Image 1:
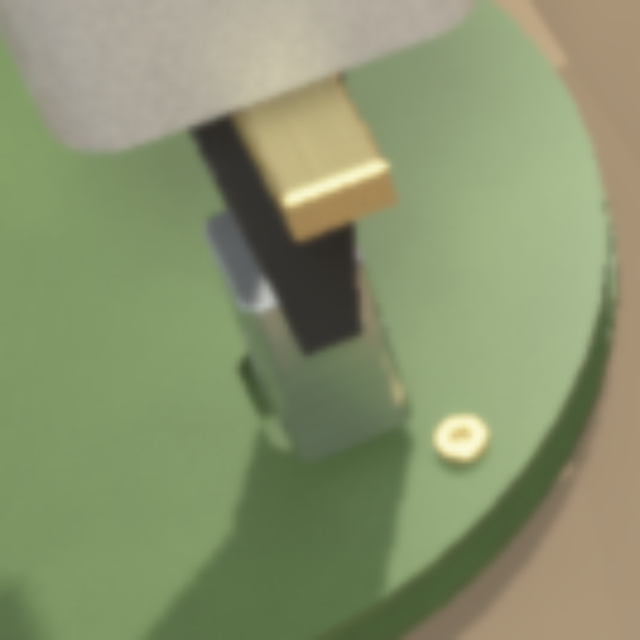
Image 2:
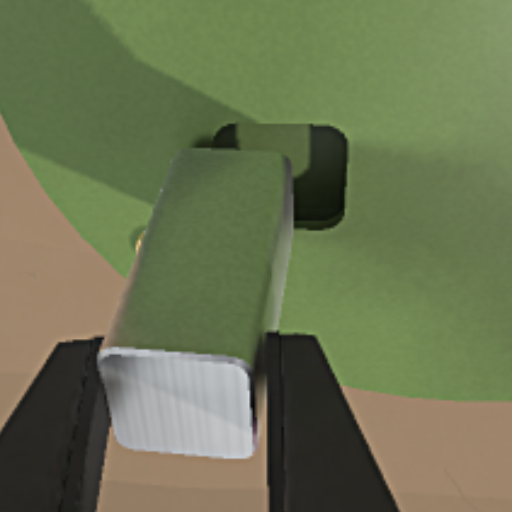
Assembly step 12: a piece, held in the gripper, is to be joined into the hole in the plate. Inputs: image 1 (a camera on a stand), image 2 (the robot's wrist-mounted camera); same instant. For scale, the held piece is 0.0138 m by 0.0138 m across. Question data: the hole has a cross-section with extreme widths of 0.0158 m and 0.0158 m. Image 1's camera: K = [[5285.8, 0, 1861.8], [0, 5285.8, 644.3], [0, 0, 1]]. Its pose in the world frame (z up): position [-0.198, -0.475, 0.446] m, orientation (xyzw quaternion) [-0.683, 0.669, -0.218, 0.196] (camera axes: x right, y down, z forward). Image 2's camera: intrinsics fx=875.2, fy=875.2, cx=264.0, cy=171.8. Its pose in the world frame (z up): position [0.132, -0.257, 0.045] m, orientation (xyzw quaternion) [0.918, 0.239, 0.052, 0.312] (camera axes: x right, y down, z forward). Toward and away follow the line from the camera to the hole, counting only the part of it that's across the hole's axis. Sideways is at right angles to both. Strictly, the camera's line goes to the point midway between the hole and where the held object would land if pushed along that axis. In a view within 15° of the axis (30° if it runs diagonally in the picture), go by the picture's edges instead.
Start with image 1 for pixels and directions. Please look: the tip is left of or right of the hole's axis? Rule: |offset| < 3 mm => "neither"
neither
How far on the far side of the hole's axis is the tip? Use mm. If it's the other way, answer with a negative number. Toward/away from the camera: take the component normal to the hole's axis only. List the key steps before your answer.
Image 1: tip at (337, 398), hole at (321, 381)
Image 2: tip at (234, 196), hole at (280, 178)
Let g be the gap along the axis, d the offset away from image 1's camera, and s the offset to the right in image 1
s ≈ 1.0 mm
In image 1 it looks -2.3 mm out along the axis: 0.63 g + 0.78 d = -2.3
In image 2 it looks -5.2 mm across the axis (right is positive): 1.0 d - 0.03 s = -5.2
Solving: g = 2.8 mm, d = -5.2 mm
=> -5.2
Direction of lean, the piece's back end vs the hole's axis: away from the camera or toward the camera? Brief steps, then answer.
If it were straight, the piece would be seen about 39° from end-on
It's seen about 34° from end-on
Its back end leans 39 - 34 = 5° toward the camera, so its tip points away from the camera
=> toward
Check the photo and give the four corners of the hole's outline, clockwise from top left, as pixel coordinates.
(230, 357), (365, 307), (412, 406), (277, 457)
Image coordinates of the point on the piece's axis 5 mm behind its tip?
(328, 374)
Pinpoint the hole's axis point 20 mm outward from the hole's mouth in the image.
(283, 272)
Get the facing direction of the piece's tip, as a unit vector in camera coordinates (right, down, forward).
[-0.06, 0.49, 0.87]
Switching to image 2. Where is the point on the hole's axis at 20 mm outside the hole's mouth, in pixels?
(272, 298)
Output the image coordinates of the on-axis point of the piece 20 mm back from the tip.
(202, 318)
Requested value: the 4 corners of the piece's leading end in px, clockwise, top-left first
(175, 147), (289, 153), (290, 241), (185, 235)
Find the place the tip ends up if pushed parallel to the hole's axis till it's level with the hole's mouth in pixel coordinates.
(236, 181)
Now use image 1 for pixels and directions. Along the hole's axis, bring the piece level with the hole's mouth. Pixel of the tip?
(342, 413)
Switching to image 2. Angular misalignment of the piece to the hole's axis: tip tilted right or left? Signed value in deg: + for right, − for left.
+5
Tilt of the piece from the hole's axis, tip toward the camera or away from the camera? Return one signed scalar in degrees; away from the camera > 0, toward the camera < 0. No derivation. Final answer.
0
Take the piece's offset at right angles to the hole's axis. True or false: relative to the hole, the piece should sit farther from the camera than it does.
False
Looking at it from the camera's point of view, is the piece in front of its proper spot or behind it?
behind
